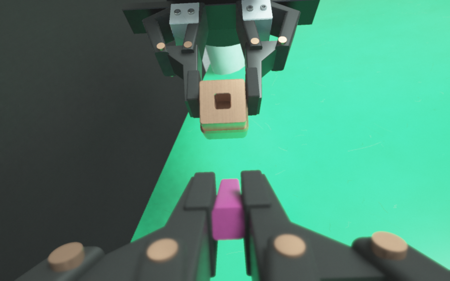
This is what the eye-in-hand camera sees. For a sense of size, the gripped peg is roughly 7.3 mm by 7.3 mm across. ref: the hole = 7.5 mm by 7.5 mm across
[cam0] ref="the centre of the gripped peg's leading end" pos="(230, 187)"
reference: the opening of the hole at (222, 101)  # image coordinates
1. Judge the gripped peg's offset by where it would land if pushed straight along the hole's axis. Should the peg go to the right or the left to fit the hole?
It should go to the left.
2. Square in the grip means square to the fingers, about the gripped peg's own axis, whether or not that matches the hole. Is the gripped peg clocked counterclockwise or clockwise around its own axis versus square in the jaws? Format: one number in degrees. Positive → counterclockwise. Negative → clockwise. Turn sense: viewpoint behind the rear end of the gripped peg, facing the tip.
0
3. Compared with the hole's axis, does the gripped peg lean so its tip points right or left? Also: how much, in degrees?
left, 1°
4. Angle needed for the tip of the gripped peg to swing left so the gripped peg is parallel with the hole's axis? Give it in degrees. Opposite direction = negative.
-1
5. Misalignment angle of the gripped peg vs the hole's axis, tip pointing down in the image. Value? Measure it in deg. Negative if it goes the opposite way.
-11
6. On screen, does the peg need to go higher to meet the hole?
Yes
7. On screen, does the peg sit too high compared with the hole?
No
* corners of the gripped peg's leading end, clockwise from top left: (220, 179), (238, 178), (239, 196), (221, 197)
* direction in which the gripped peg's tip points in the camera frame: [0.02, 0.01, 1.00]
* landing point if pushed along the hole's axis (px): (230, 187)
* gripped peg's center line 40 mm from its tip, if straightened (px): (226, 189)
